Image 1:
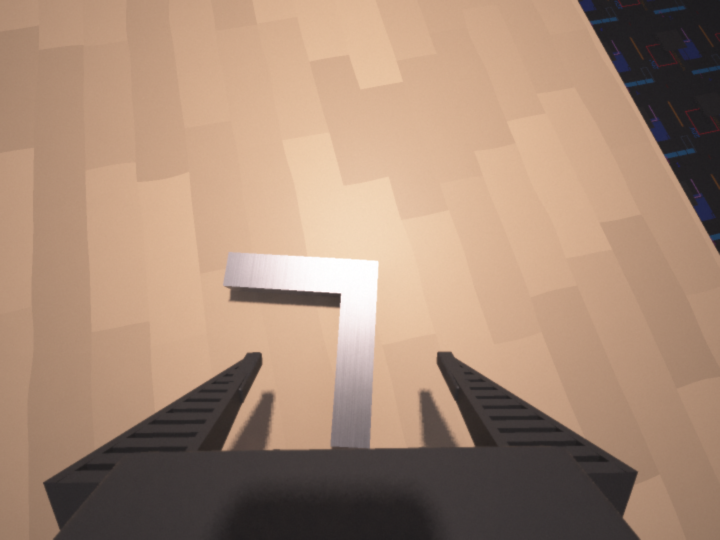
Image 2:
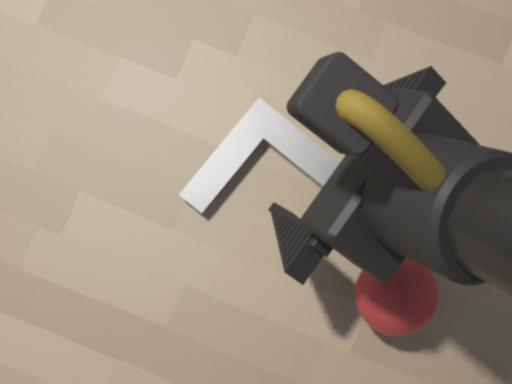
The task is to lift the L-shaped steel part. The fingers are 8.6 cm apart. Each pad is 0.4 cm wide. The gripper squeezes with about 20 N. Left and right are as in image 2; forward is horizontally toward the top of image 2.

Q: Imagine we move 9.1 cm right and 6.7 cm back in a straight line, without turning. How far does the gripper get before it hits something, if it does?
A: About 8.3 cm
